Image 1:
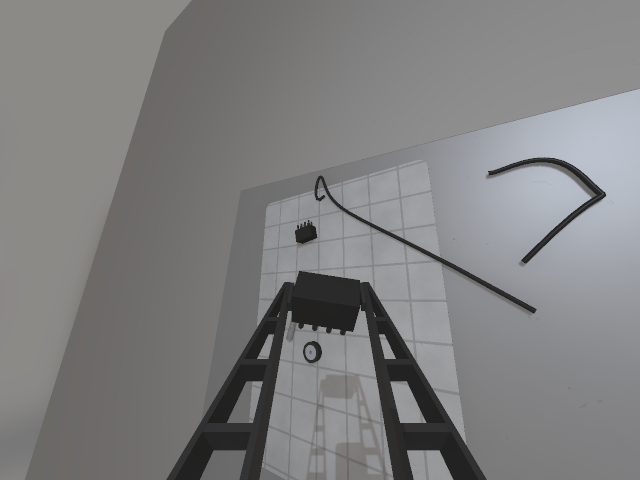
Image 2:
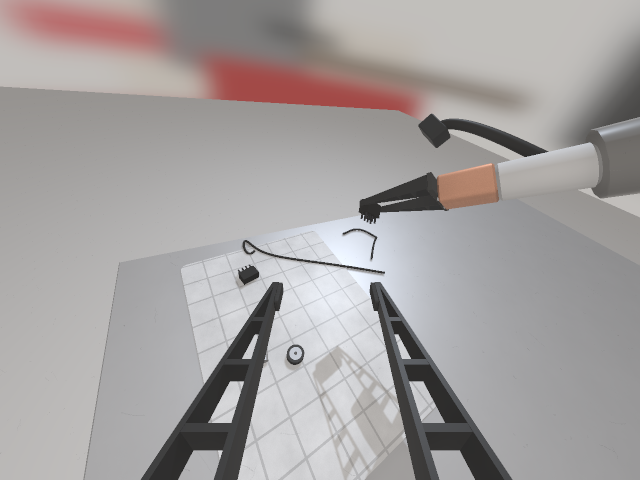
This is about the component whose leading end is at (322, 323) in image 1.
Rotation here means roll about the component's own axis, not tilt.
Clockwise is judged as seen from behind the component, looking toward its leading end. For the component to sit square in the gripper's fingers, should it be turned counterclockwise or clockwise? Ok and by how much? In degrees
counterclockwise, 6.8 degrees
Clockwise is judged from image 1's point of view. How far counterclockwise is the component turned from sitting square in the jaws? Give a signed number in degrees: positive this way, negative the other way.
-6.8
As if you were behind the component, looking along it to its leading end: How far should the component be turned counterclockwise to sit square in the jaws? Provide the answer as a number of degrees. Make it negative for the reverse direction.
6.8
